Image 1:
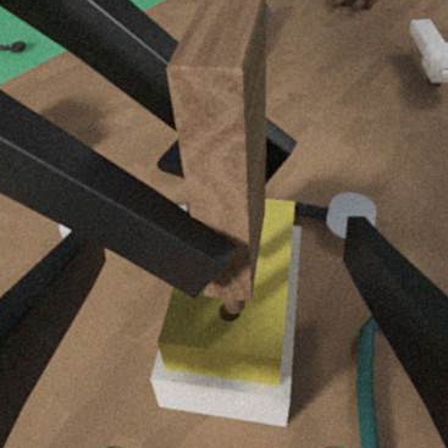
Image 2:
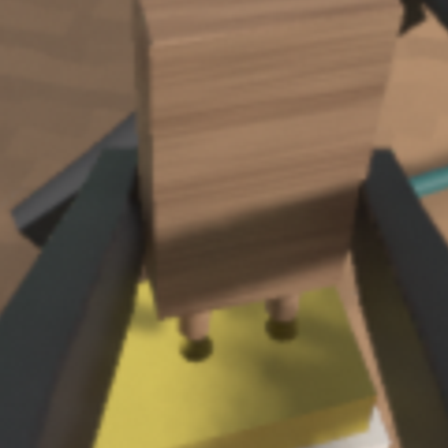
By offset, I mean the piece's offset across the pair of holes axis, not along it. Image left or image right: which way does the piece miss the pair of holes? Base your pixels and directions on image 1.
Image right
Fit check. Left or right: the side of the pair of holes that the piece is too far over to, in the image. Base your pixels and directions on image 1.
Right
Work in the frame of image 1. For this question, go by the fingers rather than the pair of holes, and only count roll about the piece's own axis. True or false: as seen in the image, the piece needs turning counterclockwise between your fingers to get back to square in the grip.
False
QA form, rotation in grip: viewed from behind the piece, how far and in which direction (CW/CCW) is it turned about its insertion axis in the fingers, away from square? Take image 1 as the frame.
15° CCW
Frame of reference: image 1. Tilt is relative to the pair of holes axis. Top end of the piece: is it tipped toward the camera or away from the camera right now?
toward
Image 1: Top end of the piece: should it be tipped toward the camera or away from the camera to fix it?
away
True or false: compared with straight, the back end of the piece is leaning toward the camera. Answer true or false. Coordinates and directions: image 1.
true
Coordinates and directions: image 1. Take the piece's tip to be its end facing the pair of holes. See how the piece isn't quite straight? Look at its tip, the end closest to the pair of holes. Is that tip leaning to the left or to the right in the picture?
Right
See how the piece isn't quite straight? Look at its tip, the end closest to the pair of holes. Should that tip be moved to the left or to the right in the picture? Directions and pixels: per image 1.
Left
